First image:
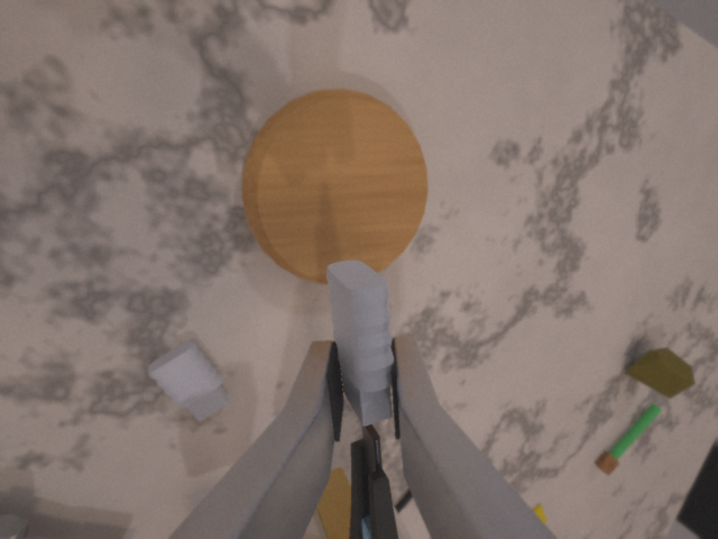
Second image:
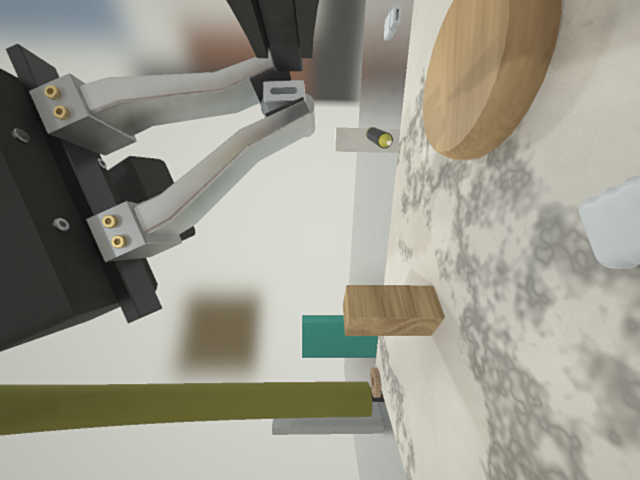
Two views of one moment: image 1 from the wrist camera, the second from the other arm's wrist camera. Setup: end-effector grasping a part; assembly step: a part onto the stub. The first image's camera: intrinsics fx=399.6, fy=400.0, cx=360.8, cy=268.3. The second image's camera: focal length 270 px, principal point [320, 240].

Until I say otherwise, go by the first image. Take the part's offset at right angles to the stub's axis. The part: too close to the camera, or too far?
Too close

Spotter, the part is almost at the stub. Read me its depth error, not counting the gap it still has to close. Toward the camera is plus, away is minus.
+4 mm

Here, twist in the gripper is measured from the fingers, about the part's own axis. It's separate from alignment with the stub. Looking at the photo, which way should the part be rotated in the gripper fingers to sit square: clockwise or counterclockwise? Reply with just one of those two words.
clockwise

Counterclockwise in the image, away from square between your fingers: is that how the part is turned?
Yes
